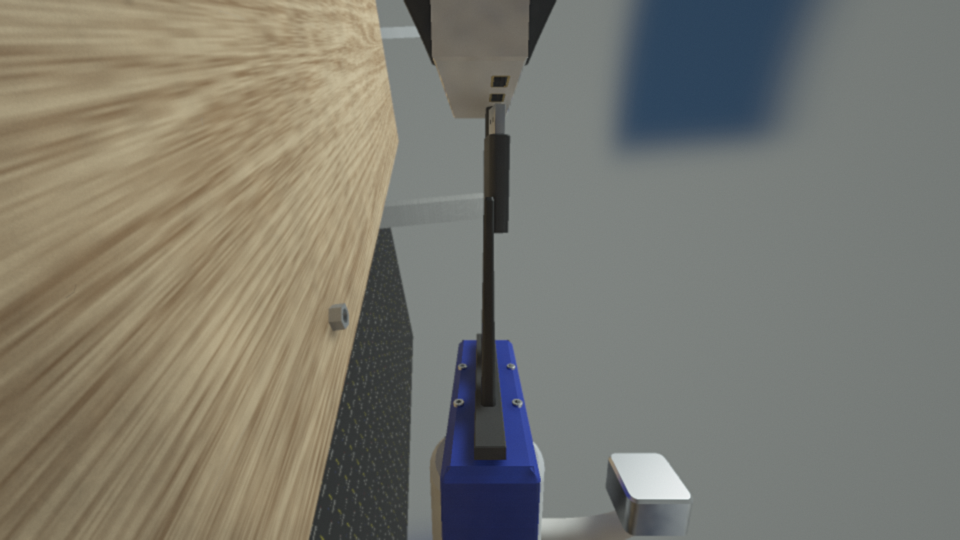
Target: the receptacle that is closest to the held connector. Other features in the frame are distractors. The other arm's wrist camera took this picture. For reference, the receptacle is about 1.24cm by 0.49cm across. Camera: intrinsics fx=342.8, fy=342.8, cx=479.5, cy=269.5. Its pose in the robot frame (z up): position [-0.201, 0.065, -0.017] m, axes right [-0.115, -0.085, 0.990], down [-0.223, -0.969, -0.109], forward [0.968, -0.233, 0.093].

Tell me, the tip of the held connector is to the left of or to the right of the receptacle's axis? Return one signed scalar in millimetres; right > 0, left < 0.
0

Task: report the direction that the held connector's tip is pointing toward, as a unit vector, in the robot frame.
[0.00, 1.00, 0.09]

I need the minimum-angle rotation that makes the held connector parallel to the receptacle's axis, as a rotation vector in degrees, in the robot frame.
[0, 0, 0]

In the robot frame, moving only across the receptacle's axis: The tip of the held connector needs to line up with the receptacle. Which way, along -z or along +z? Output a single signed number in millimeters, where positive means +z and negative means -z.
0

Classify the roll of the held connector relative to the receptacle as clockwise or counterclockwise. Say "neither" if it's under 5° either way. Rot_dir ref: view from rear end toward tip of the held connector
Clockwise

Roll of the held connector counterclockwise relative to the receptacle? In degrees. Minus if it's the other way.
-10.4

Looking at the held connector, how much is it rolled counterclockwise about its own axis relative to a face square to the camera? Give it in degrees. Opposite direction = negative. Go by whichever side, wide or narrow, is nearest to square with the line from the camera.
-13.0

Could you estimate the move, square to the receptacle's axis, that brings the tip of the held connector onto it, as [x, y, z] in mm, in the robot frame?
[0.1, 0.0, 0.0]

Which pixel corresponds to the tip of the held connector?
(496, 106)

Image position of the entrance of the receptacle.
(496, 97)

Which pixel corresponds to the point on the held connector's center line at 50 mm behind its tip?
(495, 223)

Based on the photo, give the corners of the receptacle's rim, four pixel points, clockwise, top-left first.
(491, 93), (503, 93), (501, 101), (490, 101)

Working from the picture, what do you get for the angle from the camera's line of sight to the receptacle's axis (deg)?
76.3°

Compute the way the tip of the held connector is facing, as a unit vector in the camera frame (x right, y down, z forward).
[0.00, -0.97, -0.22]

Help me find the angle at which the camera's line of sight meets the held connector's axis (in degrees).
77.5°

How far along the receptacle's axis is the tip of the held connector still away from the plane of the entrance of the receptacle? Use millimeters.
4 mm

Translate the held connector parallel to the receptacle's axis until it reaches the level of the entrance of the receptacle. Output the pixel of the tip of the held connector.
(497, 97)
